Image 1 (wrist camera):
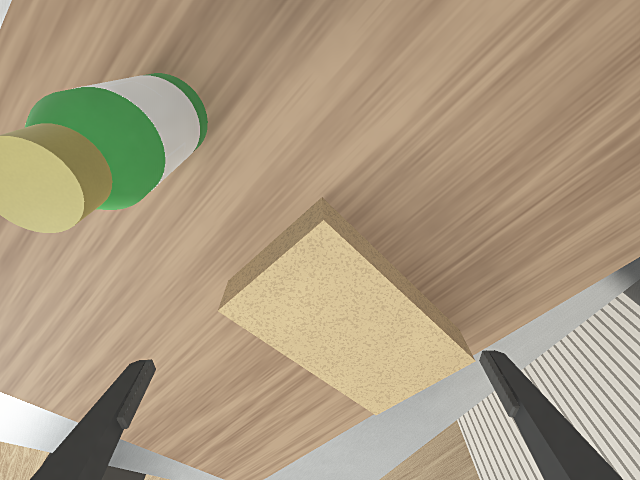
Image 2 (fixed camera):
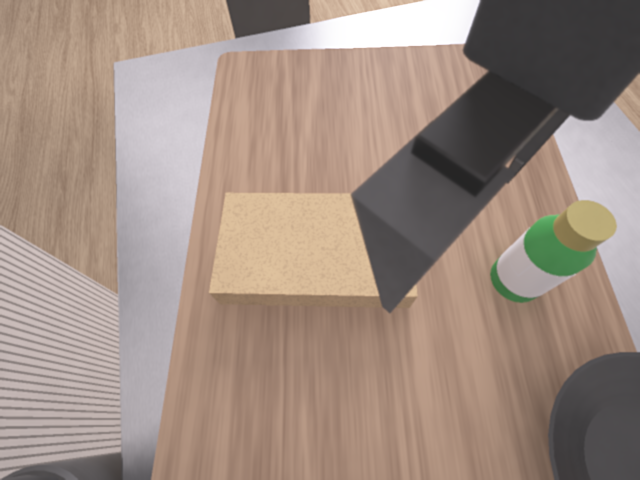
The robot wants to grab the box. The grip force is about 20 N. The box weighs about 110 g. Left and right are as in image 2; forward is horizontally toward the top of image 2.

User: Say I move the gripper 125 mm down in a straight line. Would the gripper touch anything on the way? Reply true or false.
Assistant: true
